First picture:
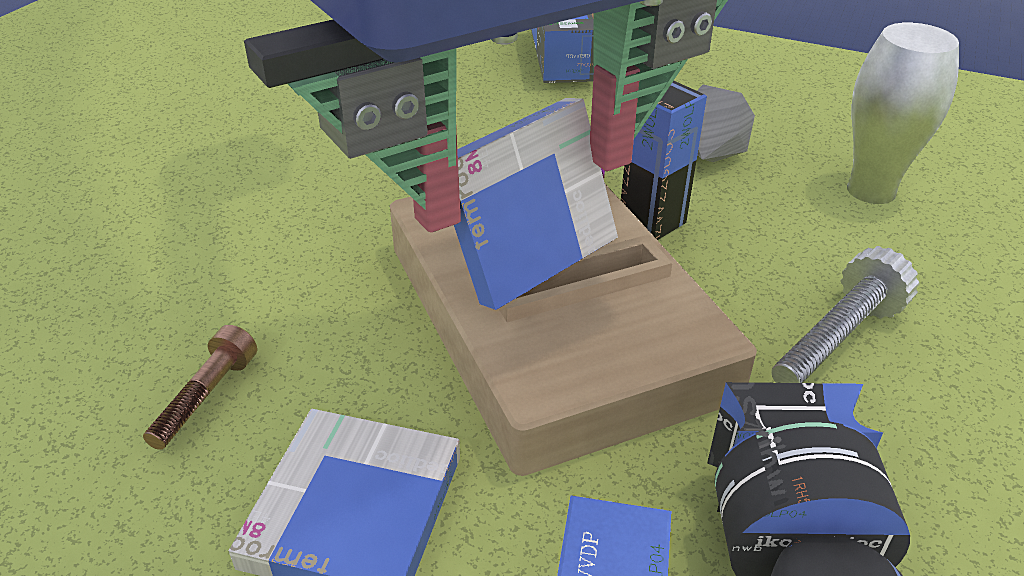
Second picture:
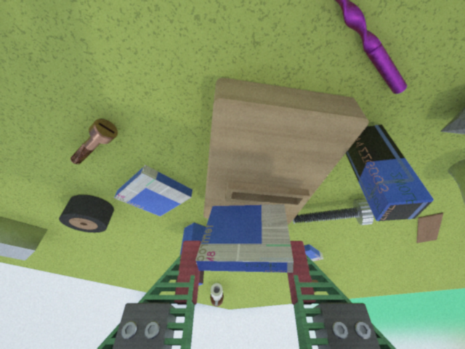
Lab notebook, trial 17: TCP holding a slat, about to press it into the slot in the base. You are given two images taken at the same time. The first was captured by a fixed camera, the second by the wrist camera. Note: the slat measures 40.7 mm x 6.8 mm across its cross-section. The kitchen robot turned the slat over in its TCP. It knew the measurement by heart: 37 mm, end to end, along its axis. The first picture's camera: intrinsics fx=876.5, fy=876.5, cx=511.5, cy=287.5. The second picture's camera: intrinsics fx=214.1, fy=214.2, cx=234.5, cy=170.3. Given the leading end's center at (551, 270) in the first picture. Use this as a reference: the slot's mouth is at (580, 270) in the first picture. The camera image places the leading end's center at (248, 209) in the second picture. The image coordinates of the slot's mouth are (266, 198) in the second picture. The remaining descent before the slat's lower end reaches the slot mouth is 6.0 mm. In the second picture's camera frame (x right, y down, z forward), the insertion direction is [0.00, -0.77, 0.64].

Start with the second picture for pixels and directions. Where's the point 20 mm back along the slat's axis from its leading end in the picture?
(246, 235)
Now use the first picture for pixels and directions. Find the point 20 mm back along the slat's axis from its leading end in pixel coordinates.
(530, 197)
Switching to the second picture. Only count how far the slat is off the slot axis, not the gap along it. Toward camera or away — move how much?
0.8 mm toward the camera.
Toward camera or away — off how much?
0.8 mm away from the camera.
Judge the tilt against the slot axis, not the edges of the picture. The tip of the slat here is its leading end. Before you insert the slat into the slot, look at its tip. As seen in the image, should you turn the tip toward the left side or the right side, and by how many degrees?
The left side, 3 degrees
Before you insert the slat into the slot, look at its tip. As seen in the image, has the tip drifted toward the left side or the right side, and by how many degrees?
The right side, 3 degrees
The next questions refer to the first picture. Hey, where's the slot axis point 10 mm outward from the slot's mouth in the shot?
(582, 239)
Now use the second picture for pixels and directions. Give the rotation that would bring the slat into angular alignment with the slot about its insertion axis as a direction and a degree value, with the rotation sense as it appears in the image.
clockwise 16 deg
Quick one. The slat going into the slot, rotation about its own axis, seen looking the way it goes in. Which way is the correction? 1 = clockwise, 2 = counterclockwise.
1
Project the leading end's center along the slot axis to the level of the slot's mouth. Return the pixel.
(247, 200)
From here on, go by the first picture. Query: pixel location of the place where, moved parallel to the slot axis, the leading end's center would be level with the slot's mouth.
(550, 288)
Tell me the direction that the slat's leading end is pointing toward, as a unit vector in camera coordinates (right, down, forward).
[0.27, 0.87, 0.40]
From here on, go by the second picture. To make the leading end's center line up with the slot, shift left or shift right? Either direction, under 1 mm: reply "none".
right
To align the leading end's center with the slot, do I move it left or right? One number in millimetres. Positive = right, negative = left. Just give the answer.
11.2
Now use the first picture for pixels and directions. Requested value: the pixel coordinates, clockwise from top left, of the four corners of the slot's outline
(502, 280), (642, 243), (657, 259), (513, 298)
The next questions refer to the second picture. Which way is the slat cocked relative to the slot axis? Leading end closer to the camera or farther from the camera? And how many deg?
22 degrees farther
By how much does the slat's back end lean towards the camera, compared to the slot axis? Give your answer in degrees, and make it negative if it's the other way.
22
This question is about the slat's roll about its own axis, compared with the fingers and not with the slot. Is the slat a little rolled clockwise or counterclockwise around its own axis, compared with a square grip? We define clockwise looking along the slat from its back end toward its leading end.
counterclockwise
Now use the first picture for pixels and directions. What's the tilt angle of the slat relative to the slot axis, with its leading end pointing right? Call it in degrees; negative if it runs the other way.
17
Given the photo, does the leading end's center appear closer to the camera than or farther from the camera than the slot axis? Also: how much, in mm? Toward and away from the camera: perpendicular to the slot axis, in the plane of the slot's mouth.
8.3 mm closer
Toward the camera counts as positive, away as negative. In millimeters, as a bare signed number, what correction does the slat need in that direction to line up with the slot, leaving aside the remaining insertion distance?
-8.3
